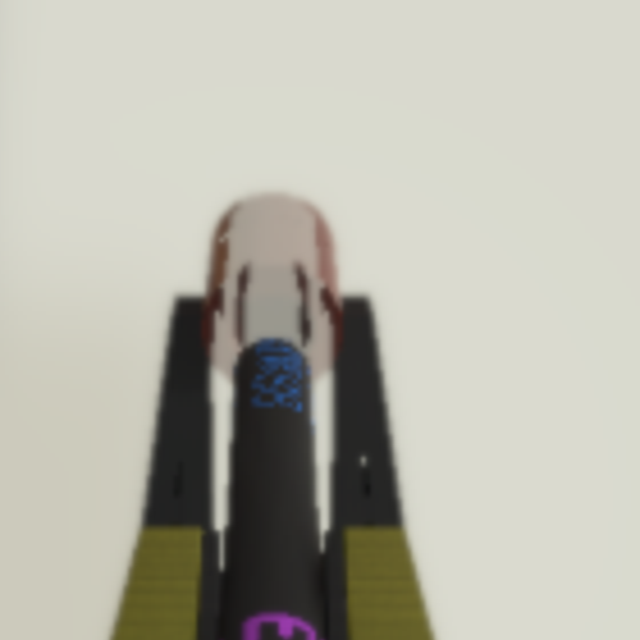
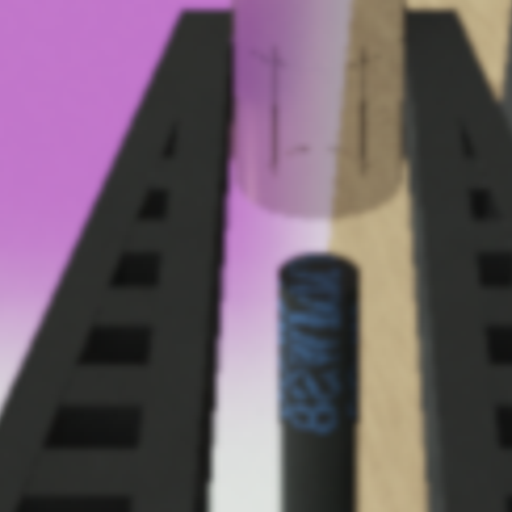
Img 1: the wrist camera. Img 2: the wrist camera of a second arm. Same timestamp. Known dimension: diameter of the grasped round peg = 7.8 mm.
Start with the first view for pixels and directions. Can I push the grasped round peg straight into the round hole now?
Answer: Yes. It's lined up and straight, so guide it straight in.
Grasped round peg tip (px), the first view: x=272, y=373
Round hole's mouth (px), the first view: x=272, y=331
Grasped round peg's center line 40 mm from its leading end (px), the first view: x=272, y=596
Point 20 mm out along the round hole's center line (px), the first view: x=272, y=416
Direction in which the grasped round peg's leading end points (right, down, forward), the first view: [0.00, -0.50, 0.87]
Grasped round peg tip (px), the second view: x=318, y=274
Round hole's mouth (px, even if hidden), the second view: x=318, y=175
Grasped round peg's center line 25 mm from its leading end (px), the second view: x=318, y=489
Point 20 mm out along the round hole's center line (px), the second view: x=318, y=359
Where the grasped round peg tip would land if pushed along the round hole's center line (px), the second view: x=318, y=175
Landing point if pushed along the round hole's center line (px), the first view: x=272, y=331
